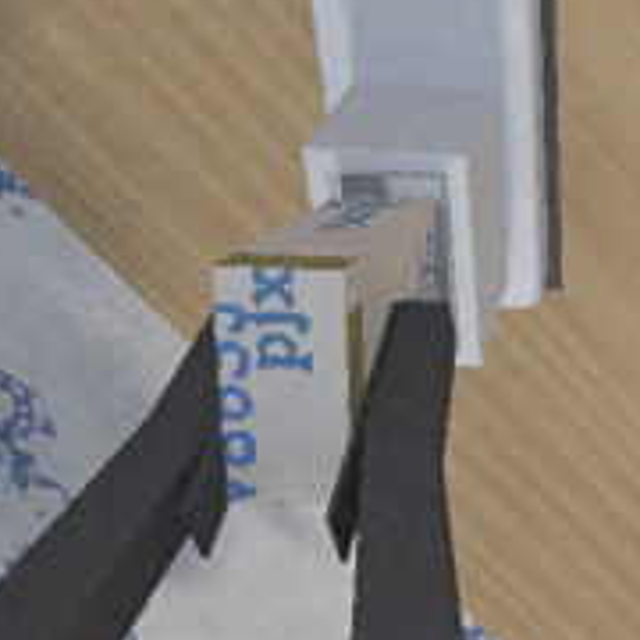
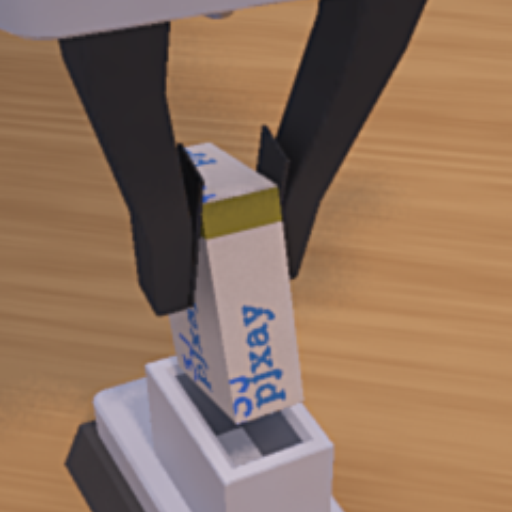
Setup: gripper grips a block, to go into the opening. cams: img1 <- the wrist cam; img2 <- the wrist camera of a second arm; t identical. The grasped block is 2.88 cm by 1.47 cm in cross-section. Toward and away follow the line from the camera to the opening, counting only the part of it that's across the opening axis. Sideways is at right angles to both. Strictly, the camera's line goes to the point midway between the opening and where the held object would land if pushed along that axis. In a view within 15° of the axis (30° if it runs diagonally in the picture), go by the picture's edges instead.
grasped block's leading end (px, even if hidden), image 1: (387, 290)
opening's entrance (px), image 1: (396, 264)
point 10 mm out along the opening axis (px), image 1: (380, 296)
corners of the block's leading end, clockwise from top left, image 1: (338, 198), (430, 202), (434, 377), (345, 374)
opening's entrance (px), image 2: (238, 403)
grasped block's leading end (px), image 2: (239, 385)
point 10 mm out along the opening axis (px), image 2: (237, 368)
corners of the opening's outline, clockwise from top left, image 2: (174, 370), (240, 350), (303, 437), (235, 461)
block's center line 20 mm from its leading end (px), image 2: (225, 295)
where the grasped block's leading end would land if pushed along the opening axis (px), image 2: (240, 406)
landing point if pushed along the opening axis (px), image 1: (397, 269)
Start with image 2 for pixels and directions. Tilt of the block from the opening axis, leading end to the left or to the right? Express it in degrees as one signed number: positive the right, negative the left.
6
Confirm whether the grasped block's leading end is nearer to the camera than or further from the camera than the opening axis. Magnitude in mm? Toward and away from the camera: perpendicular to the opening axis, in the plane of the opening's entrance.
0.9 mm nearer
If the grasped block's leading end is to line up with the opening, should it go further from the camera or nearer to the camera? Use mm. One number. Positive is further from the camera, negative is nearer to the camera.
0.9
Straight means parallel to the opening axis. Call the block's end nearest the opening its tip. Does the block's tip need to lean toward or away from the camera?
It needs to lean away from the camera.
